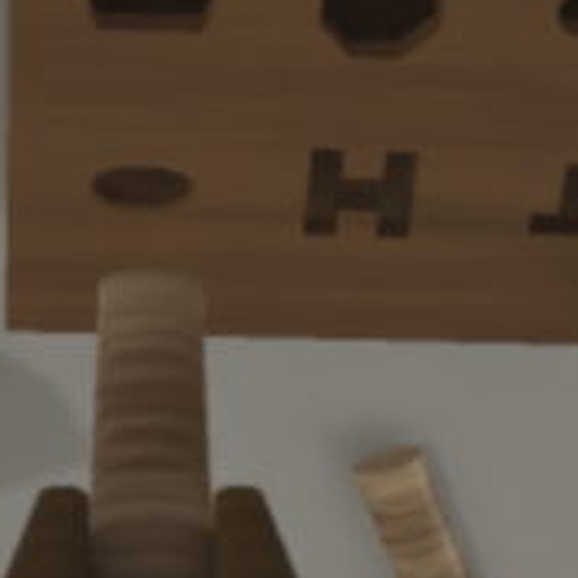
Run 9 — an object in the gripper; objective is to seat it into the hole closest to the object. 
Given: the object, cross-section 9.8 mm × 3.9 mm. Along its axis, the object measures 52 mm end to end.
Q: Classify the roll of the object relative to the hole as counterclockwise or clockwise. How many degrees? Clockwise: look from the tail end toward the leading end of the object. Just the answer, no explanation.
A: Counterclockwise, 2°
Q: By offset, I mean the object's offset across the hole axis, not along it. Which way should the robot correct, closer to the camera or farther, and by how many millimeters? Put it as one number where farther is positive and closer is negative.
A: +8.0 mm
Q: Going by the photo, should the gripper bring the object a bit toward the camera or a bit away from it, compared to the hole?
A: A bit away from the camera, 8.0 mm.
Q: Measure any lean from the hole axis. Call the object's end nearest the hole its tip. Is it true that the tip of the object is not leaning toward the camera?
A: Yes
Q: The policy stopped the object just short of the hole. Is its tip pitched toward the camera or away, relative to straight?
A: Its tip is pitched away from the camera.
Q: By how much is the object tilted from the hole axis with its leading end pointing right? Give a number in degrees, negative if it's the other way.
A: +1
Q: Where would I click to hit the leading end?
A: (150, 284)
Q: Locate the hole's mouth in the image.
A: (142, 188)
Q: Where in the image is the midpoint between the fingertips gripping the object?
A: (150, 551)
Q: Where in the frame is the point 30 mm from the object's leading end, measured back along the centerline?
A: (150, 485)
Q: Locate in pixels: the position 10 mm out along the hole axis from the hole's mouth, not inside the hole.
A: (143, 246)
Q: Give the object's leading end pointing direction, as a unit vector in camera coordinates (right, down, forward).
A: [0.00, -0.32, 0.95]
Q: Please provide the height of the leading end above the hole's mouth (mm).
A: 25.9 mm
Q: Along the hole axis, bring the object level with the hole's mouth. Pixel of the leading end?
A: (147, 128)
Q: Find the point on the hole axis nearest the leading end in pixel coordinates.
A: (145, 349)
